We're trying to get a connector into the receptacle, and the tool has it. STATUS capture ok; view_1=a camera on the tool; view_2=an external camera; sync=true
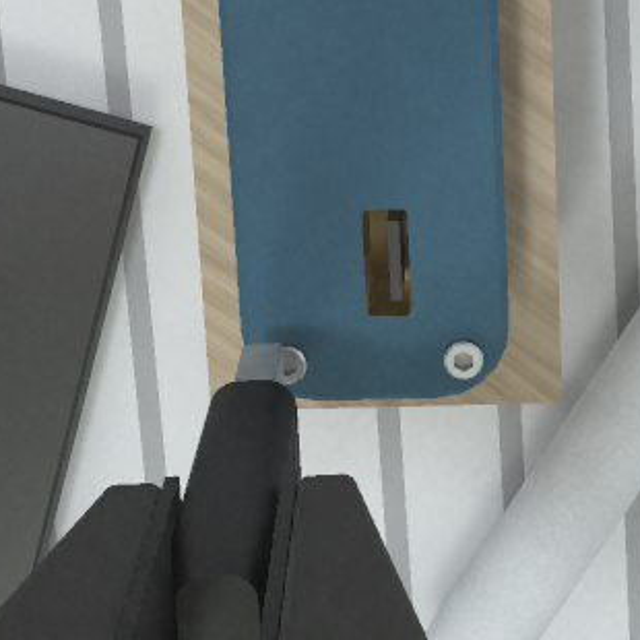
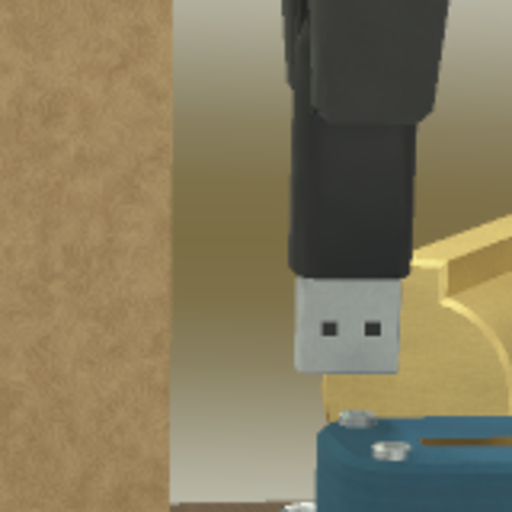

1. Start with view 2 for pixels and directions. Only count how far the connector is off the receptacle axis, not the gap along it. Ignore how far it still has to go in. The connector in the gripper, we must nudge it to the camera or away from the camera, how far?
To the camera, 11.1 mm.
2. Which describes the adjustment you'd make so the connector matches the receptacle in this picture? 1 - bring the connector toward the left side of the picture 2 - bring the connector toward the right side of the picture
2
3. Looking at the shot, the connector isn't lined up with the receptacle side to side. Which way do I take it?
Right
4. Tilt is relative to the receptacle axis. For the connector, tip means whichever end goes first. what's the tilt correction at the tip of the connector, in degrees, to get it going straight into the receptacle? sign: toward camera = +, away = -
+3°
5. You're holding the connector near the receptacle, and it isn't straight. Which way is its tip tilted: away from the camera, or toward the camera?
away
